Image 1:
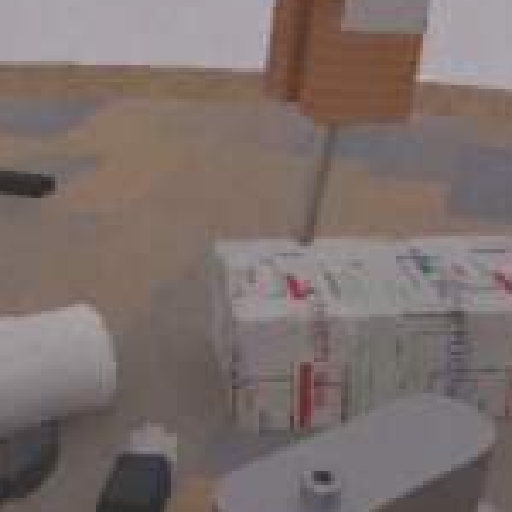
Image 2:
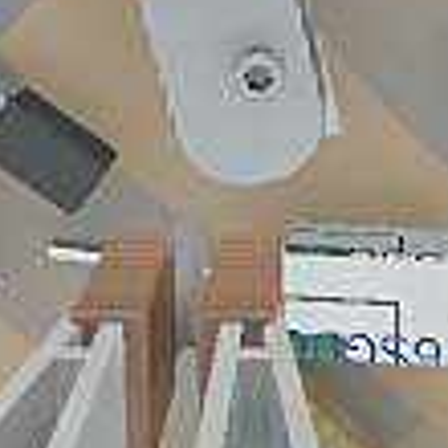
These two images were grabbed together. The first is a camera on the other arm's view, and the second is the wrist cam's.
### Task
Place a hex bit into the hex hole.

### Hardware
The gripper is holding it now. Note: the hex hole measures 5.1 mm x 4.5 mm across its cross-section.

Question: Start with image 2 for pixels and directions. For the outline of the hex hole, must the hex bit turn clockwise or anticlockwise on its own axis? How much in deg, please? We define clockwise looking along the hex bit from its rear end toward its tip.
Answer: Hard to tell from this view: somewhere between 13 degrees anticlockwise and 53 degrees anticlockwise. I'd look again from closer, or from another side.
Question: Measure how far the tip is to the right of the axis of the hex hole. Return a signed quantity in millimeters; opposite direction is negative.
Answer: -5
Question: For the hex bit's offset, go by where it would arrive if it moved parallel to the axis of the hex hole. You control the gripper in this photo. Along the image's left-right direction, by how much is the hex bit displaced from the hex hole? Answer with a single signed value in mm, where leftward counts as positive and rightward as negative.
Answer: +5 mm
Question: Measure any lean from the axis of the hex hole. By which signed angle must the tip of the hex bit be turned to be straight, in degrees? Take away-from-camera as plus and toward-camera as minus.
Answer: -3°
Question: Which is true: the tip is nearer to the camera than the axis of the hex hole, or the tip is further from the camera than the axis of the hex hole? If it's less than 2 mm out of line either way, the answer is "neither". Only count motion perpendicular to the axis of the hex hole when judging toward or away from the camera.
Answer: further
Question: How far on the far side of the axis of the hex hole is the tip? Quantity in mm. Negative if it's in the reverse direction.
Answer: 9
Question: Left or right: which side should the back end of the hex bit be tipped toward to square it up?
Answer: Left
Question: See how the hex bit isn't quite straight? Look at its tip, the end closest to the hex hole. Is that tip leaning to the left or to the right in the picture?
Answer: Left
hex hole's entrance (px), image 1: [322, 477]
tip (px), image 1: [302, 240]
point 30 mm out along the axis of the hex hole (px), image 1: [343, 350]
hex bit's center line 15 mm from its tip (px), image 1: [318, 168]
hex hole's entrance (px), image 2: [258, 78]
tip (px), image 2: [189, 228]
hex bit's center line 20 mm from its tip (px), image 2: [190, 285]
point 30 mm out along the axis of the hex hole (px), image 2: [249, 127]
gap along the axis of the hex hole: 51 mm
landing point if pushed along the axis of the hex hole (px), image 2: [219, 123]
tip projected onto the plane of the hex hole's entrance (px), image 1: [272, 466]
